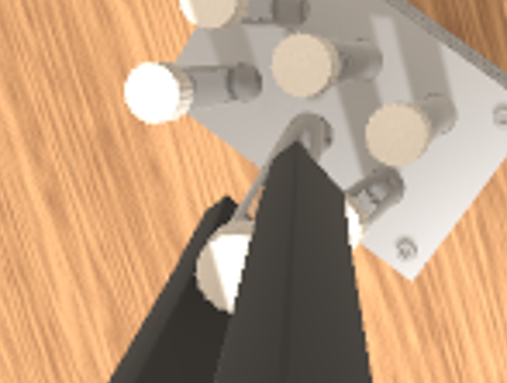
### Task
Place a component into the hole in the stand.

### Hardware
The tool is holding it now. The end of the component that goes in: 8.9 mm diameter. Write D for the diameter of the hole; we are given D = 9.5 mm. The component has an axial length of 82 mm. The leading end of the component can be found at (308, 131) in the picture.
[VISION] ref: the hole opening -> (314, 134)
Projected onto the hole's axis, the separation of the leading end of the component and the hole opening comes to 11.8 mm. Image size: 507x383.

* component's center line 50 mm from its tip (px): (274, 200)
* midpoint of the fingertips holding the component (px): (274, 203)
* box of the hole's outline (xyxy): [294, 114, 333, 154]
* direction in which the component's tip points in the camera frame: [0.02, -0.33, 0.94]
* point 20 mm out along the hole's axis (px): (286, 144)
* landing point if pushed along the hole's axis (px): (323, 126)
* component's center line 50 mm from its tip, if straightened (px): (215, 161)

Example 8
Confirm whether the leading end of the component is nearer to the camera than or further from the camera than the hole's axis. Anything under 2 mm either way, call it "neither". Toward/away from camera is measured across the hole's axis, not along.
nearer

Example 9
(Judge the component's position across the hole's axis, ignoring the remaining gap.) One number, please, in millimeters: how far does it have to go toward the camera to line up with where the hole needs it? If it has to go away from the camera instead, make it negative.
-2.8 mm

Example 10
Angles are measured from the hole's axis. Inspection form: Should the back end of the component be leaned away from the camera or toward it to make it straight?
The back end should be leaned 8° away from the camera.

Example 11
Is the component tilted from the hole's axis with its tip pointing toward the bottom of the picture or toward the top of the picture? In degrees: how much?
up, 10°
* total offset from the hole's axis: 3.1 mm
